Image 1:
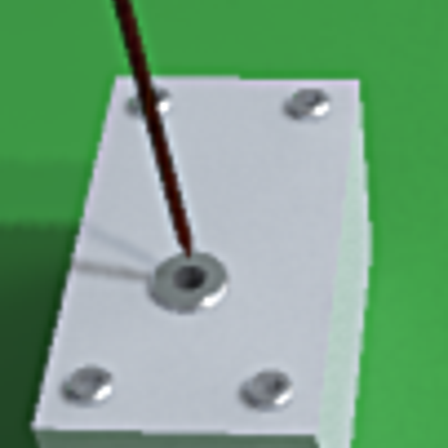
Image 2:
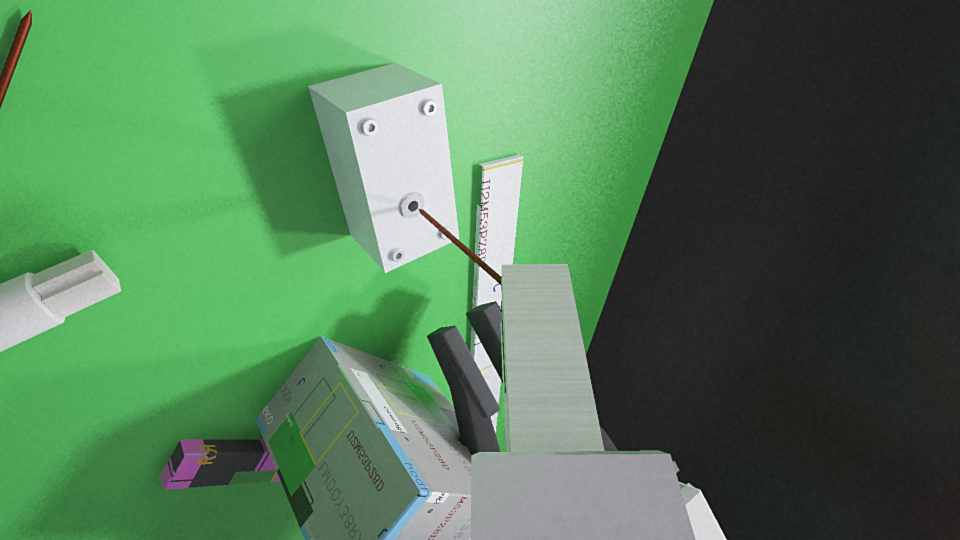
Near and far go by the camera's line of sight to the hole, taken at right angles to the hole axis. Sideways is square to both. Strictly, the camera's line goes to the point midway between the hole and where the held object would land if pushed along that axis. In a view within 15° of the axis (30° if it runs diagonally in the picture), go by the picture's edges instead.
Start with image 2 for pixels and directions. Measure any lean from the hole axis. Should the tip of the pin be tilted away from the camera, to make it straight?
No
